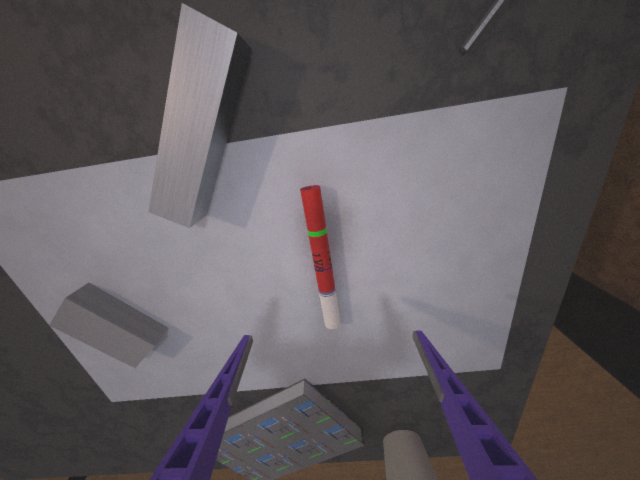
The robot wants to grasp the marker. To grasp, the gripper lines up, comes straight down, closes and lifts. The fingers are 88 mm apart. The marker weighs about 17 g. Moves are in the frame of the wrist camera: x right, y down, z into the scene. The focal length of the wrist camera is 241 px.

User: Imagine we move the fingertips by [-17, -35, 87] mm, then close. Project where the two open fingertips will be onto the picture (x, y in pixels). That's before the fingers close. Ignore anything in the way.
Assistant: [260, 261] and [356, 257]

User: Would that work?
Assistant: Yes
